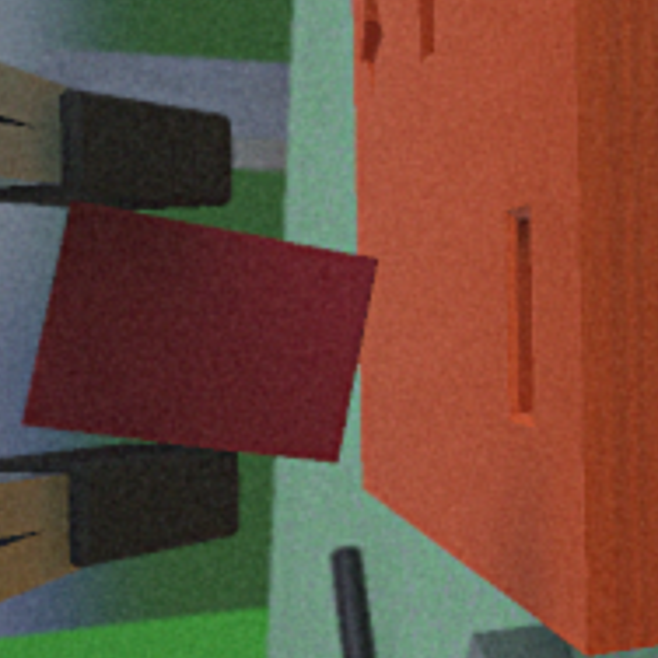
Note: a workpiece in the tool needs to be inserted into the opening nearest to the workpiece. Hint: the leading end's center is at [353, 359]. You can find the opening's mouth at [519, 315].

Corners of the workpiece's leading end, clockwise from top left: [367, 261], [378, 258], [338, 464], [328, 458]
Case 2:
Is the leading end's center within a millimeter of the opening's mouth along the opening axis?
No
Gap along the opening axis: 16 mm
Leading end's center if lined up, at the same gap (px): [333, 319]
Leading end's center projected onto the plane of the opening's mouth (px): [554, 353]
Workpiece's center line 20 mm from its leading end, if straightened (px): [63, 369]
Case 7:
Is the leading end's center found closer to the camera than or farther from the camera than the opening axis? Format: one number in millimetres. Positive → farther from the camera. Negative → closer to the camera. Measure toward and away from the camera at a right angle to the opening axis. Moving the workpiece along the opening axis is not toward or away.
-12
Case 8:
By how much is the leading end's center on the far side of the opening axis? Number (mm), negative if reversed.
-12
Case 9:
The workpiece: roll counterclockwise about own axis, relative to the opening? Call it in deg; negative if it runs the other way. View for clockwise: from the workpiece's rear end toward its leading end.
0
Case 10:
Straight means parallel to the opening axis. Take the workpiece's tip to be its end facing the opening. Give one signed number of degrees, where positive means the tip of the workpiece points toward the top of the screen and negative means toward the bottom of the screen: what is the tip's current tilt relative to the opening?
-12
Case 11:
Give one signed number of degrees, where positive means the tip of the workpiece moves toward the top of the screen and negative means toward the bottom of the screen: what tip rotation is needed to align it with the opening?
12
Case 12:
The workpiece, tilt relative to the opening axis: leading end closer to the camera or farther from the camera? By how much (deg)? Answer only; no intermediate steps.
Farther, 1°
